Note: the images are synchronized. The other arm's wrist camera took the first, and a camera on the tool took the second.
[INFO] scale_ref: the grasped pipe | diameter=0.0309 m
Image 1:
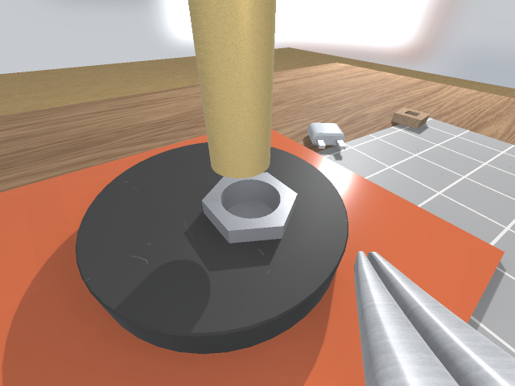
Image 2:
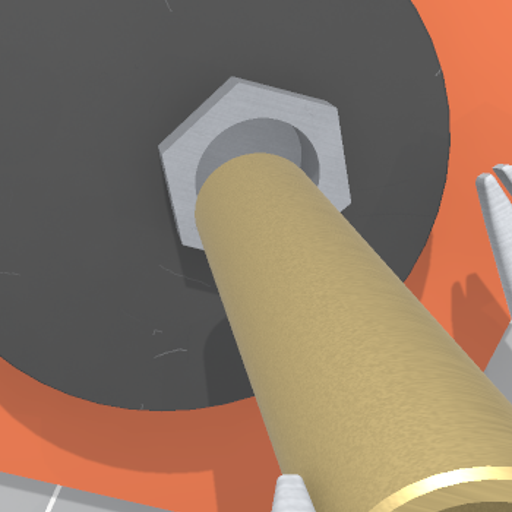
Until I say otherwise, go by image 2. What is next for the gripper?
Tilt the grasped pipe's tail end 2.6° right, pivoting on its tip. Move the grasped pipe 5 mm right and 2 mm up in the image. Then slide it straight in.
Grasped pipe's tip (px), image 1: (240, 162)
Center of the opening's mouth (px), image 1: (250, 197)
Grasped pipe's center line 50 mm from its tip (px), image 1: (235, 50)
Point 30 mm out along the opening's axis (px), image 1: (251, 151)
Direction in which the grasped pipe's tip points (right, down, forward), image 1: [0.00, 0.80, 0.60]
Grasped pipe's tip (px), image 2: (255, 211)
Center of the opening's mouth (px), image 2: (257, 178)
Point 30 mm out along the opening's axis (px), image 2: (283, 212)
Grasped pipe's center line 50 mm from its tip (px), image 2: (298, 285)
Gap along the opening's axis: 23 mm
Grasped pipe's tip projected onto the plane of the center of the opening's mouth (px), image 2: (237, 185)
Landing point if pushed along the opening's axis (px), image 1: (241, 195)
